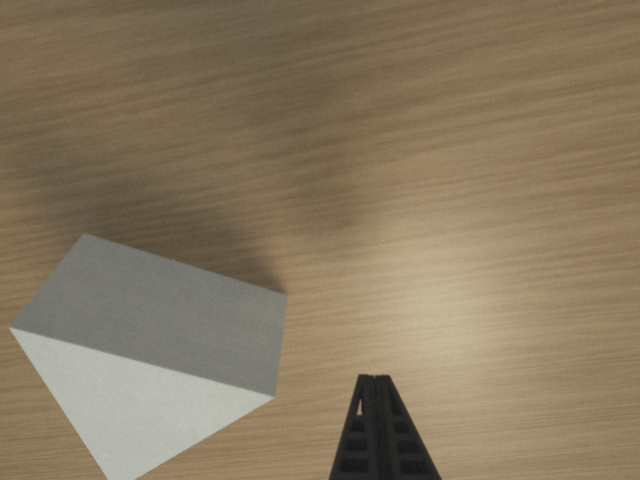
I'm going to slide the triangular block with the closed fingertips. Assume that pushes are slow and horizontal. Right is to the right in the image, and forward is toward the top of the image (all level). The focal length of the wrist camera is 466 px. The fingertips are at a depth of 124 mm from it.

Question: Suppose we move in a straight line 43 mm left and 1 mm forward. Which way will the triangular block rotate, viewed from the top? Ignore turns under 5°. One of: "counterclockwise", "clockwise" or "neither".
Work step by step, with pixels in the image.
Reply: The push goes from (373, 381) to (212, 374).
In the image, it goes mostly left.
The center of mass is at (158, 357). Projected to the push's height, it's at (148, 382).
The push's line passes above the center of mass.
Pushing left, above the center of mass, turns it counterclockwise.
Answer: counterclockwise

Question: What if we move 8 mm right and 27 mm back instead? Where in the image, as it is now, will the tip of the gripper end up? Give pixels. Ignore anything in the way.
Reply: (393, 440)

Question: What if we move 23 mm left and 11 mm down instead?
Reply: (289, 348)

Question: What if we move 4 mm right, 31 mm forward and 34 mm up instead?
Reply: (423, 425)
